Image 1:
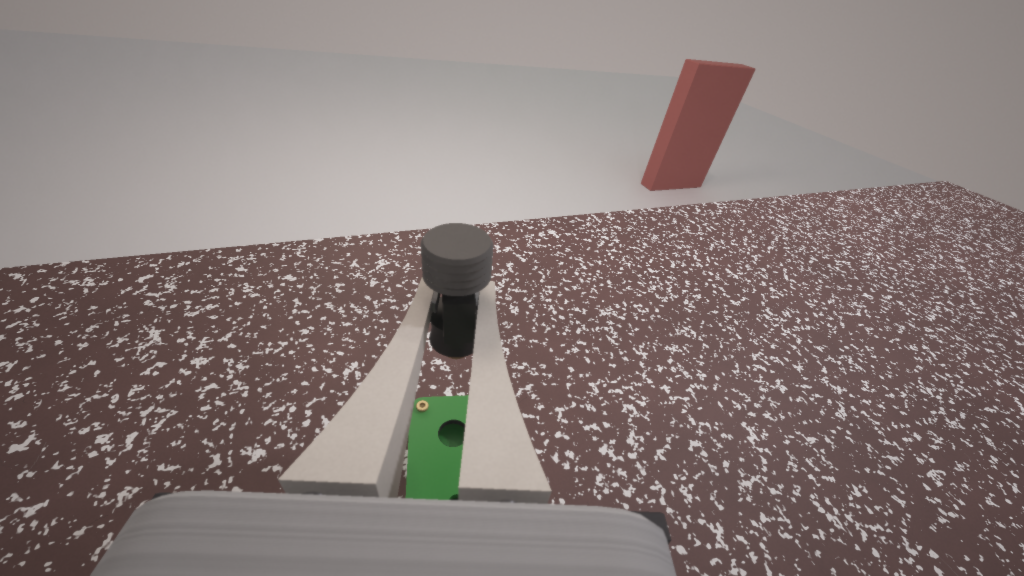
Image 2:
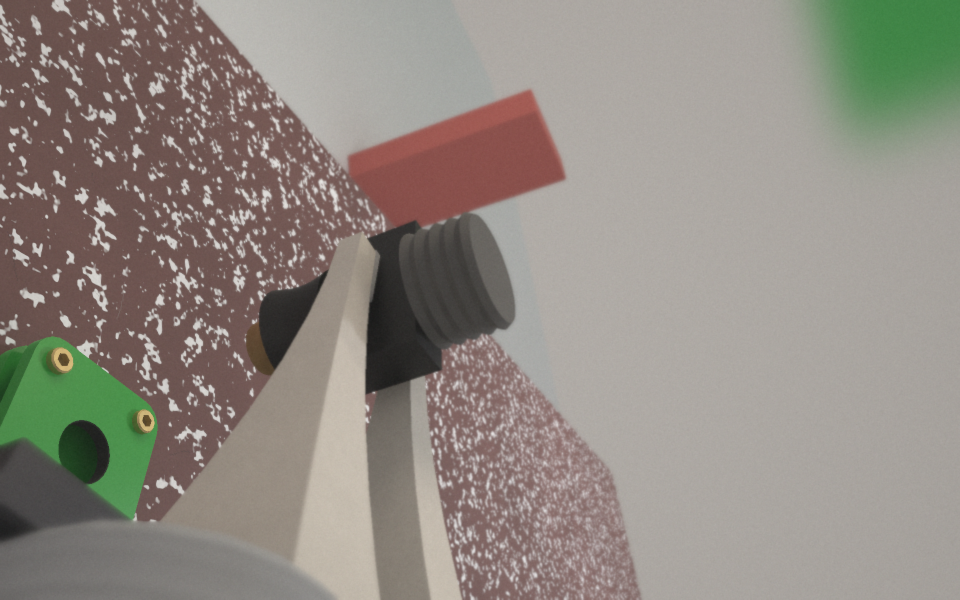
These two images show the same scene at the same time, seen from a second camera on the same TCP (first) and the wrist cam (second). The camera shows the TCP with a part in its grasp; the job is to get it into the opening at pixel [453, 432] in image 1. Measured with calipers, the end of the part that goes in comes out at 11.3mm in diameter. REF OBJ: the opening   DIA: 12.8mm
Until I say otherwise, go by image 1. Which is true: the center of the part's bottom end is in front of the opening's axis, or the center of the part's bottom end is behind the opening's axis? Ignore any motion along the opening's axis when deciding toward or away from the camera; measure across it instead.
behind
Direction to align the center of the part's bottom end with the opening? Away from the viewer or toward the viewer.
toward
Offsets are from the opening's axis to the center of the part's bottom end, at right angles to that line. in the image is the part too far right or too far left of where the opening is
too far left
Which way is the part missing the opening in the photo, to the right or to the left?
It's missing it to the left.
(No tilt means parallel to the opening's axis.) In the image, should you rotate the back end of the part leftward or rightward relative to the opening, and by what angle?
Rightward, 2.8°
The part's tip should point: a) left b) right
a
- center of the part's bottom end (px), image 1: [456, 349]
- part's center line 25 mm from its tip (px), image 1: [457, 302]
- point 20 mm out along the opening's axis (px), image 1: [455, 406]
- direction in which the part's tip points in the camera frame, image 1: [-0.09, 0.77, 0.63]
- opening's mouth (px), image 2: [85, 451]
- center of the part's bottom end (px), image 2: [262, 349]
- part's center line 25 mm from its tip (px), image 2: [369, 312]
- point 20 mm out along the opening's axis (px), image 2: [166, 428]
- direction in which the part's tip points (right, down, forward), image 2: [-0.91, 0.32, 0.26]
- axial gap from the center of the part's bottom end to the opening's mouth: 39.9 mm
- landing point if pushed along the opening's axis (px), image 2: [103, 398]
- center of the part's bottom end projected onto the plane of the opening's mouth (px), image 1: [452, 407]
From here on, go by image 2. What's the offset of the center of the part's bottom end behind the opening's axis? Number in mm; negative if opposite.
8.7
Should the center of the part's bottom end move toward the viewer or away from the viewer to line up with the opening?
toward
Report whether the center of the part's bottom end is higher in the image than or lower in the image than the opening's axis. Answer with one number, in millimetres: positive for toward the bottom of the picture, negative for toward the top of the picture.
-9.6
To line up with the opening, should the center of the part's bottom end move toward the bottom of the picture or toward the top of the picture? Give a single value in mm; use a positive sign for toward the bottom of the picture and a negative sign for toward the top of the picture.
9.6
